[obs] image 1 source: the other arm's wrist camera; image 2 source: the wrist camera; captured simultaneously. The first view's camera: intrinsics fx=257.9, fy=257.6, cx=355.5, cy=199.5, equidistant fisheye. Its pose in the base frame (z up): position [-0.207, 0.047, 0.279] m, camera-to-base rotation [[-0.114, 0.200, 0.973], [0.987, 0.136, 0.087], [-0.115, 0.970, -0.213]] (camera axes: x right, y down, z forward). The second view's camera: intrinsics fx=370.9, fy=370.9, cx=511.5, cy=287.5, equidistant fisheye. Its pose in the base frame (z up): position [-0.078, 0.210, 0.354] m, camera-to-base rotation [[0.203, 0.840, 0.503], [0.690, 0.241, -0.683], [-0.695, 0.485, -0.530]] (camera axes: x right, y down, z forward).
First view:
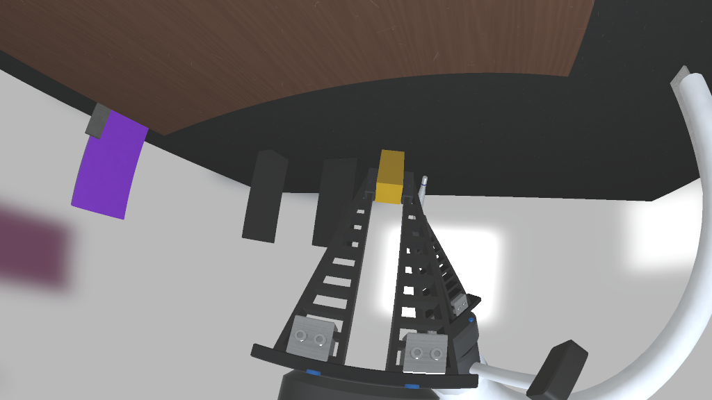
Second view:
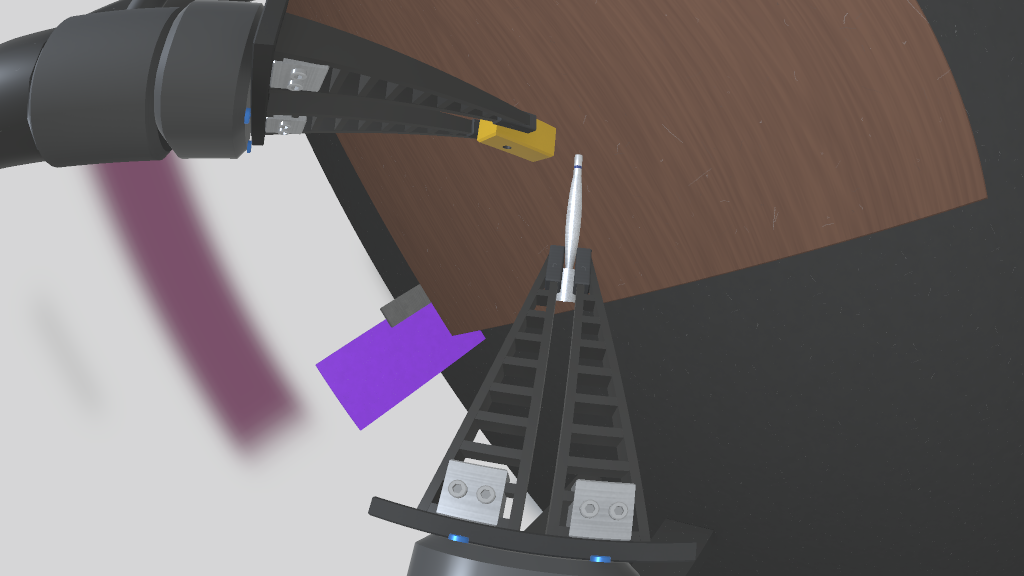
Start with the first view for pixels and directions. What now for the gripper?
Shift the grasped piece 24 mm to the left and 23 mm nearer to the camera. Then guide it straight in.
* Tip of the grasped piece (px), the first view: (425, 177)
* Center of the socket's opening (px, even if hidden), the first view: (387, 189)
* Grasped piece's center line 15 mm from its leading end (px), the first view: (421, 193)
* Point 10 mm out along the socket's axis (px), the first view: (385, 201)
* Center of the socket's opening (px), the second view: (507, 147)
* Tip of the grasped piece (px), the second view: (578, 155)
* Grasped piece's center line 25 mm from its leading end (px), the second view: (574, 208)
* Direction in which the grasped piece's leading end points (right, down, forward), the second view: [0.11, -0.99, 0.00]
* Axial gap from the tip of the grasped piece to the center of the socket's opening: 3 mm
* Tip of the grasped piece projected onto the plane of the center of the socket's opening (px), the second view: (579, 150)
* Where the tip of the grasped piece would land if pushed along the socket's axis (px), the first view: (425, 174)
